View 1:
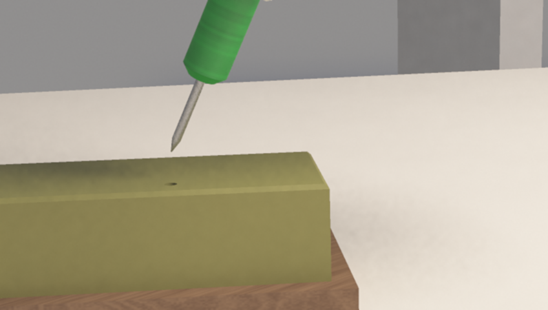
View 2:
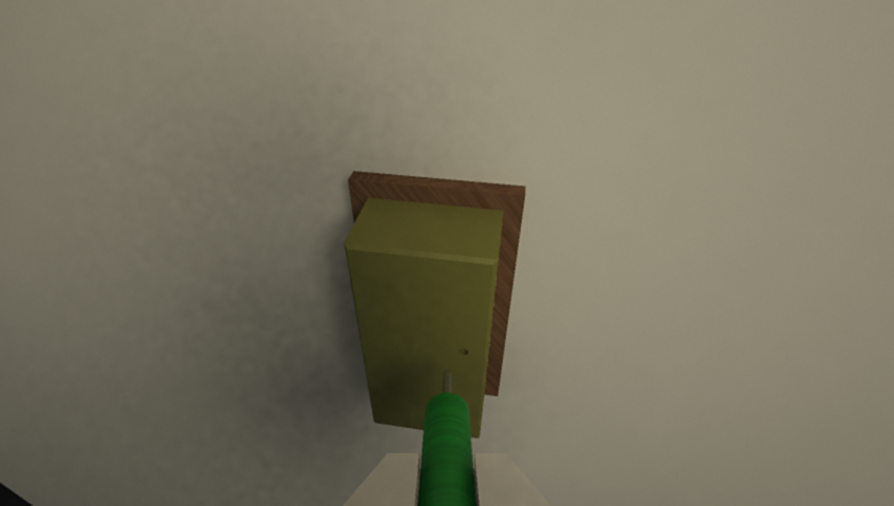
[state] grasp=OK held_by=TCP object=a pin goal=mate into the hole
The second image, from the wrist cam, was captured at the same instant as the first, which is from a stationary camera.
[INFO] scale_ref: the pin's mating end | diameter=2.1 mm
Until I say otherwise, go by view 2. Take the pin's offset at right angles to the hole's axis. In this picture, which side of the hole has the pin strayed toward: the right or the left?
It has strayed toward the left.
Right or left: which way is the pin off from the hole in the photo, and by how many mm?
Left, 3.8 mm
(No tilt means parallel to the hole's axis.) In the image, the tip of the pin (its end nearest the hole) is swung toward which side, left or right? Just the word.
left
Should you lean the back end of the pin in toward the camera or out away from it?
away
